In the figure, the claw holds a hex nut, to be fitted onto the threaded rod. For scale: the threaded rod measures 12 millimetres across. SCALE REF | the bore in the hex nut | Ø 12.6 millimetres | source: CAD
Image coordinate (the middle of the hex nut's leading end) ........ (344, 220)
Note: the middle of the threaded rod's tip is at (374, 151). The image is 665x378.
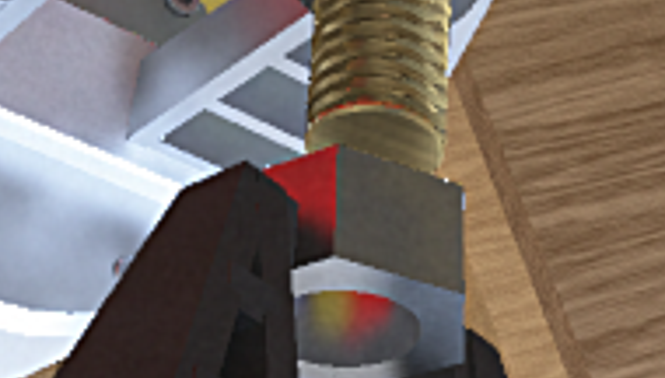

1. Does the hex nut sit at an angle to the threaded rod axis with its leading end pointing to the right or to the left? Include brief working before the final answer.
Leading end at (344, 220)
10 mm back along its center line: (342, 328)
If it were straight, that would be at (338, 326)
The difference has a component of 4.6 px to the right
At about 12.69 px/mm, that's 4.6 / 12.69 = 0.4 mm
Its back end leans asin(0.4 / 10) = 2° that way, so its leading end points to the left
Answer: Left
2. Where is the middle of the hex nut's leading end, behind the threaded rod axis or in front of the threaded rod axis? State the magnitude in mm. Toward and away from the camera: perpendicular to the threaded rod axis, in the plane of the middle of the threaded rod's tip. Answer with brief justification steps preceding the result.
Leading end at (344, 220), threaded rod at (374, 151)
Gap along the axis ≈ 5.8 mm
Pushed straight on, it lands at (348, 161)
Its miss has a component of 11.7 px away from the viewer
Scale that way ≈ 7.21 px/mm
Offset = 11.7 / 7.21 = 1.6 mm
Answer: 1.6 mm behind
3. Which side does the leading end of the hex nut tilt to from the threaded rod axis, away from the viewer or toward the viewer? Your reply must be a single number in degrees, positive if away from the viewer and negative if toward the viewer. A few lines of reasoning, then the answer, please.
If it were straight, the hex nut would be seen about 56° from end-on
It's seen about 58° from end-on
Its back end leans 58 - 56 = 2° away from the viewer, so its leading end points toward the viewer
Answer: -2
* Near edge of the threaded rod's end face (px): (377, 108)
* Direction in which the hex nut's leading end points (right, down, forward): [-0.02, -0.92, 0.40]
